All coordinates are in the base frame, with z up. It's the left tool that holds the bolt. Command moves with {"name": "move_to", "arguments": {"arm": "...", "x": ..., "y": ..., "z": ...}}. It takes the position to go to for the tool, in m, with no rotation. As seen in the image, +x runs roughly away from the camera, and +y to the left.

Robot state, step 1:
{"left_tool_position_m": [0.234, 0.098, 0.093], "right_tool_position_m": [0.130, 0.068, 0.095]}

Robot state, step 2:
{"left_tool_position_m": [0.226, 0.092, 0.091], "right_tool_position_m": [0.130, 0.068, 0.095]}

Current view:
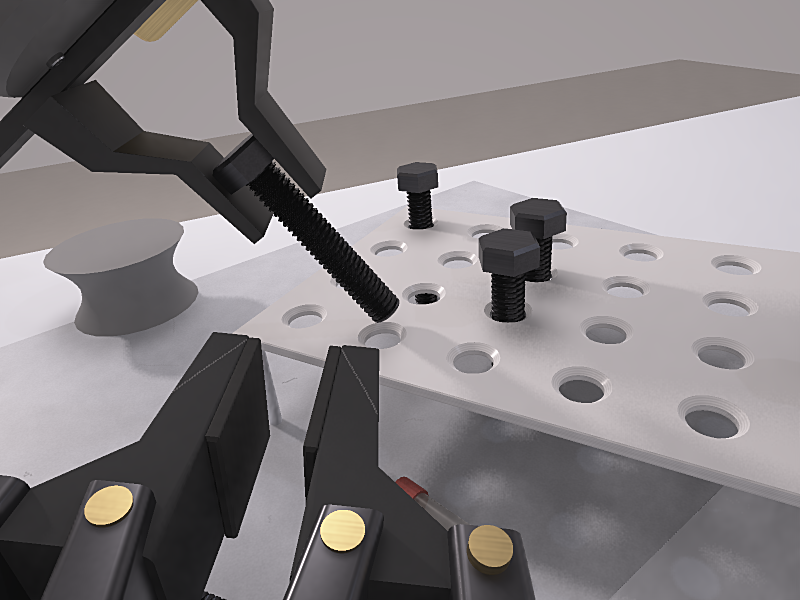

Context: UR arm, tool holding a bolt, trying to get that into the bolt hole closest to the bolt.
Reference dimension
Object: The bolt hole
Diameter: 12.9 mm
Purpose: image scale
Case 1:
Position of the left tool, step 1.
[0.234, 0.098, 0.093]
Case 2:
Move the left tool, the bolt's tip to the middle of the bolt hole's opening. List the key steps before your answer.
Now at [0.226, 0.092, 0.091]
Move by [-0.005, 0.002, -0.006]
x: 0.226 - 0.005 = 0.221
y: 0.092 + 0.002 = 0.094
z: 0.091 - 0.006 = 0.085
Answer: {"name": "move_to", "arguments": {"arm": "left", "x": 0.221, "y": 0.094, "z": 0.085}}
